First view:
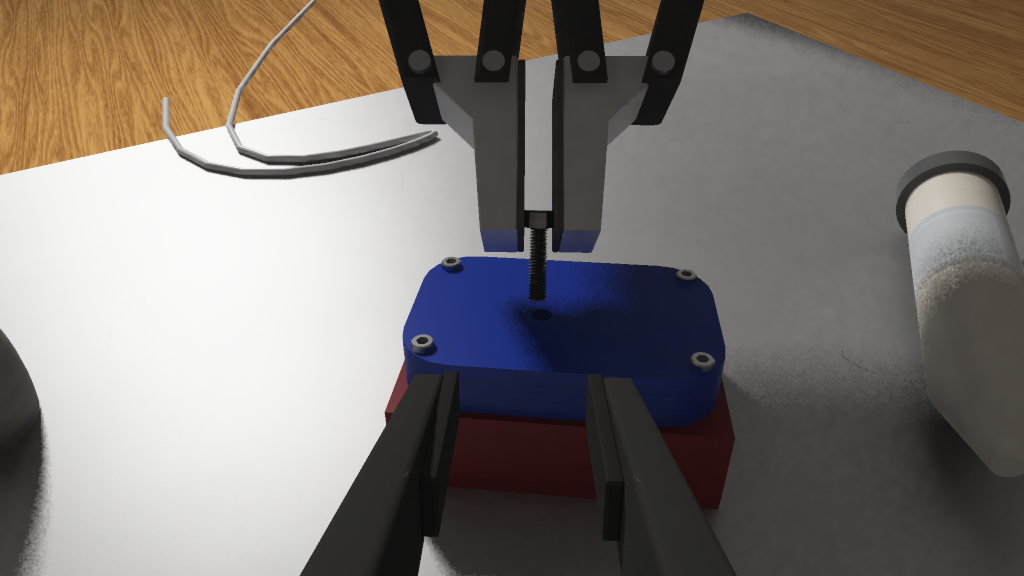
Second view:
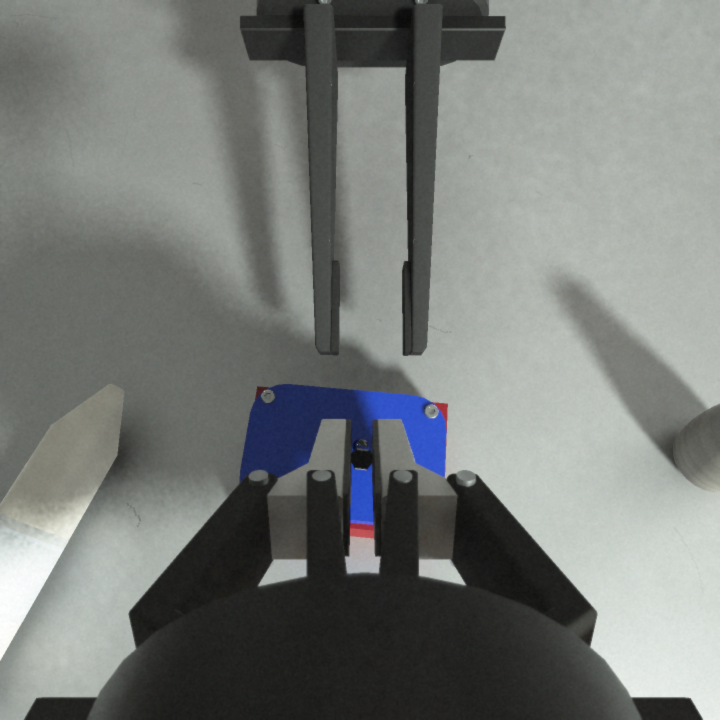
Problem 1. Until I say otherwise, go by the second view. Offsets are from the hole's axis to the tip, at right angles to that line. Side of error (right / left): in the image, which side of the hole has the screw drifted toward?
Right

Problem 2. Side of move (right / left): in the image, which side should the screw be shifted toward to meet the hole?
Left

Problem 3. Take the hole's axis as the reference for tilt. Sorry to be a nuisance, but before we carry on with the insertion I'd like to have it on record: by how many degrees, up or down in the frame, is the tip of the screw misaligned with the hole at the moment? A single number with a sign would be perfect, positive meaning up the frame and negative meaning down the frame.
+24°

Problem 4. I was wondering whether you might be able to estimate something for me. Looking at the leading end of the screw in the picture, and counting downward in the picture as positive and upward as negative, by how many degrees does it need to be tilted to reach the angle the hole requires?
+24°

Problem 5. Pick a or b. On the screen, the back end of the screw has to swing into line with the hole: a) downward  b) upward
b
